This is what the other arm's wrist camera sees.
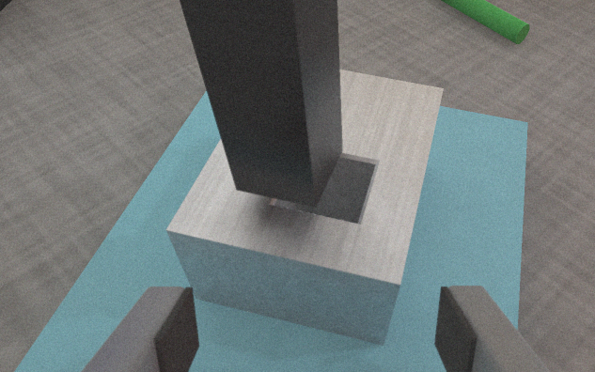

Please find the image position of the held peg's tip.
x=291, y=169

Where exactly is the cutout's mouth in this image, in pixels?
x=326, y=181

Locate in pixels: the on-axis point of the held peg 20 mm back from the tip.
x=281, y=109

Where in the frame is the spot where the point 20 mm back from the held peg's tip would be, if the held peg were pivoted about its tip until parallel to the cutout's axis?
x=287, y=110

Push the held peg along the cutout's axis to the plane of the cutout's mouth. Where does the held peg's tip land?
x=292, y=185

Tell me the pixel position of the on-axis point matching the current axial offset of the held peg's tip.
x=327, y=166

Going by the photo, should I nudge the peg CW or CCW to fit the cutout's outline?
Nudge it 4° CCW.

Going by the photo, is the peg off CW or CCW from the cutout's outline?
It's off 4° CW.

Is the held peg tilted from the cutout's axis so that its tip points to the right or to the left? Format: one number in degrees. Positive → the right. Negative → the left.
+4

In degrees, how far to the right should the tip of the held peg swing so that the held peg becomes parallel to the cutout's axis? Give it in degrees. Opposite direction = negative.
-4

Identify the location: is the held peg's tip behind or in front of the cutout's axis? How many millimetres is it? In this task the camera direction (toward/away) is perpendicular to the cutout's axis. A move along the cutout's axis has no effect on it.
1 mm in front

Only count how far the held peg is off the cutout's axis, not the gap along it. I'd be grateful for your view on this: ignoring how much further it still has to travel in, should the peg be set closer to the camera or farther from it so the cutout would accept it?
farther

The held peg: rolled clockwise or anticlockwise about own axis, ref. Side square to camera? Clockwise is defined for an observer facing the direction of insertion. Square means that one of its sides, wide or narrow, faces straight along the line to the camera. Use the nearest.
clockwise

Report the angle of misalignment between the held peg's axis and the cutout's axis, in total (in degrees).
4
